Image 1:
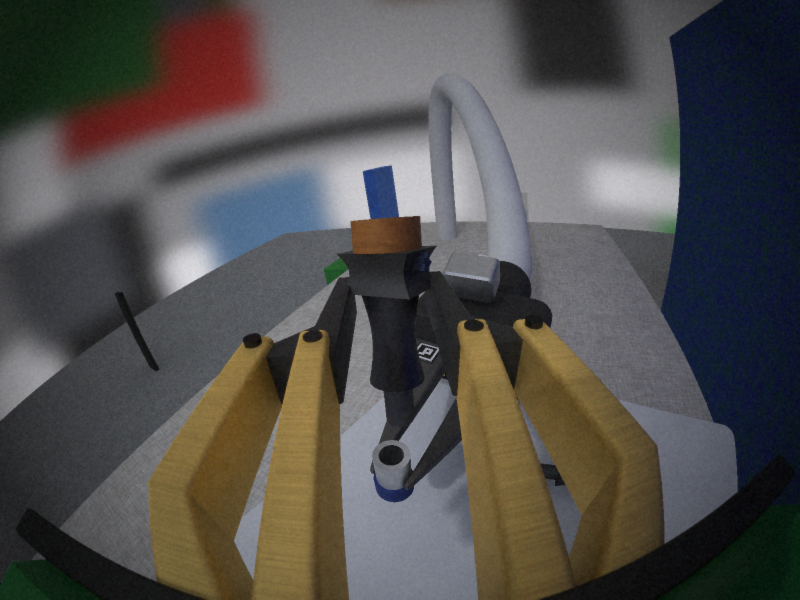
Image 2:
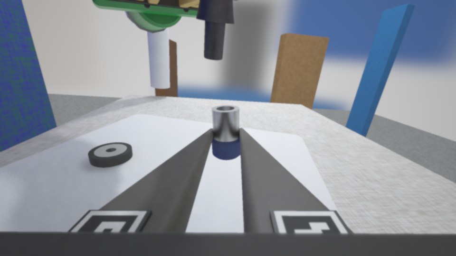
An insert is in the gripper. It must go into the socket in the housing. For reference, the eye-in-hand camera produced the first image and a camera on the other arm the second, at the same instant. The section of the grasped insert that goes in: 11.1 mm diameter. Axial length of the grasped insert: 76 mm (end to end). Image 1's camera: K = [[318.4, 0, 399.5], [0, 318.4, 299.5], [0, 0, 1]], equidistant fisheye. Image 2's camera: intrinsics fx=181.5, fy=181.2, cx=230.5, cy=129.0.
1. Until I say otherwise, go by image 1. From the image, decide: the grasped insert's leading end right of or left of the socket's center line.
right
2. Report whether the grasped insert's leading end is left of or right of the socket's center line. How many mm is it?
right, 5 mm
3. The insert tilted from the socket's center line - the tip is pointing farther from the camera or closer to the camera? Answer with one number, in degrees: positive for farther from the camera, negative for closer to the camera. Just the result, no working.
-14
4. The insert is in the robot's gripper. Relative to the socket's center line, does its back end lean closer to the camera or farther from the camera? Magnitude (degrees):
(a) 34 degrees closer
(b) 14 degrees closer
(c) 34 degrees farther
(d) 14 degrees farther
d
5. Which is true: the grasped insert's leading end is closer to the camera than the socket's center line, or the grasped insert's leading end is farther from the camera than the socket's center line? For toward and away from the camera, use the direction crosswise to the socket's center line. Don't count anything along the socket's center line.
closer
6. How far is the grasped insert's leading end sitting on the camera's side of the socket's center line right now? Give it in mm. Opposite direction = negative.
3
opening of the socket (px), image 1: [391, 455]
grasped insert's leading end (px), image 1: [400, 418]
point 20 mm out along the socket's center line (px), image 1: [388, 430]
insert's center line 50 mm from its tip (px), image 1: [390, 296]
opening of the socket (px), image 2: [225, 108]
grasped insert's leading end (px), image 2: [213, 58]
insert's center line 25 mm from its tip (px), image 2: [216, 7]
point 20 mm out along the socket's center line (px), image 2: [224, 76]
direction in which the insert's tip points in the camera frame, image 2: [-0.12, 0.83, 0.54]
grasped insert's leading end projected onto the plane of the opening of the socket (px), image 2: [216, 108]
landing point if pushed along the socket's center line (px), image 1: [403, 459]
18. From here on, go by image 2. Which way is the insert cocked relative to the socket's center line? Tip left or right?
left
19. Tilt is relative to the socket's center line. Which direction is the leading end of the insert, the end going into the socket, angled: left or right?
left
